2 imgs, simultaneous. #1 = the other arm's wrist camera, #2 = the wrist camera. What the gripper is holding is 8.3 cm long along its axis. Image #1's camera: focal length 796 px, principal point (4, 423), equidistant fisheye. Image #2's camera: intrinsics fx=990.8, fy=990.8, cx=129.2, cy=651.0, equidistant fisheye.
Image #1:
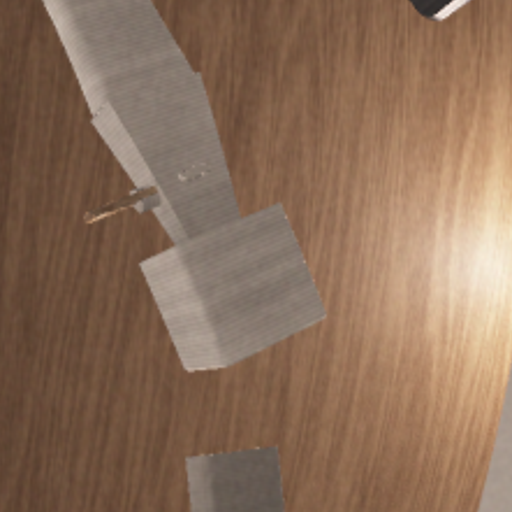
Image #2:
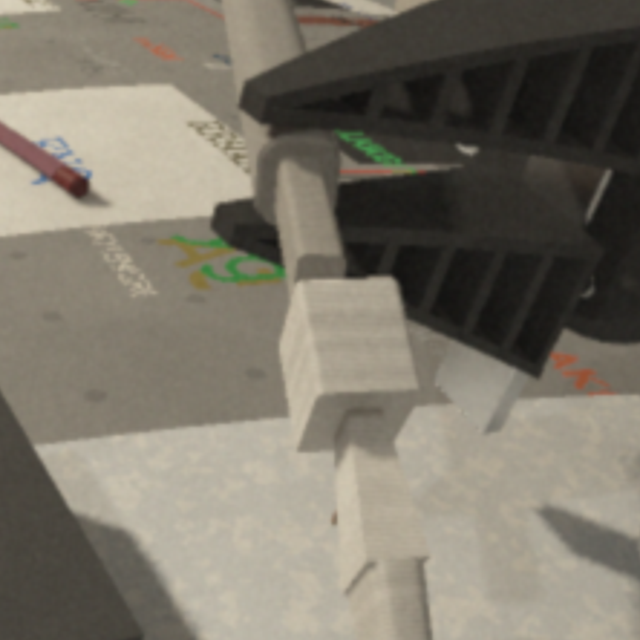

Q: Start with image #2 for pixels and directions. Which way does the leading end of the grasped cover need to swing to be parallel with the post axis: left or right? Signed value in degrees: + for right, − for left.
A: 0
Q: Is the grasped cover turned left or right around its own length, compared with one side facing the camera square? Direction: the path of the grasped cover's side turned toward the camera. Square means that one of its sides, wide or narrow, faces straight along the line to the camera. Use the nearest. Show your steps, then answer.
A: Across its leading end, its midline runs from (286, 315) to (383, 312)
Square to the camera, that would run from (286, 322) to (384, 304)
So it's rolled about 16° right
So: Right
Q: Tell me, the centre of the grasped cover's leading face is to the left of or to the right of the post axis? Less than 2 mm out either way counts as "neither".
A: neither
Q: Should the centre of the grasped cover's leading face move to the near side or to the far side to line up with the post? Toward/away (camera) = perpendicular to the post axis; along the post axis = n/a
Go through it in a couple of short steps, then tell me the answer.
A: Image #2: leading end at (335, 313), post at (318, 285)
Image #1: leading end at (255, 344), post at (231, 451)
Let g be the gap along the axis, d the offset away from image #2's camera, and s the offset to the right in image #2
s ≈ 1.2 mm
In image #2 it looks 3.1 mm out along the axis: 0.61 g + 0.79 d - 0.01 s = 3.1
In image #1 it looks 10.4 mm out along the axis: 1.0 g - 0.01 s = 10.4
Solving: g = 10.4 mm, d = -4.1 mm
So: Far side
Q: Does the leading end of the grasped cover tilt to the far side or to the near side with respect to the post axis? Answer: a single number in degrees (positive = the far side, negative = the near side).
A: -20
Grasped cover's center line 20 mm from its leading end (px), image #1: (177, 162)
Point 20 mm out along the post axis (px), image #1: (204, 254)
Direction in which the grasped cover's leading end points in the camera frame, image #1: [0.41, 0.91, 0.10]
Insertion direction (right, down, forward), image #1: [0.11, 0.99, -0.06]
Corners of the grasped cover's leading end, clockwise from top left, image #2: (295, 279), (398, 276), (369, 344), (277, 348)
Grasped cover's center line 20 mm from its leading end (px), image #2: (370, 498)
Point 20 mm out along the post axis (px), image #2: (341, 410)
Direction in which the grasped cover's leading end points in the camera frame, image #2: [-0.09, -0.97, 0.22]
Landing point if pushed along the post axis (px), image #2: (322, 253)
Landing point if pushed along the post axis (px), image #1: (269, 447)
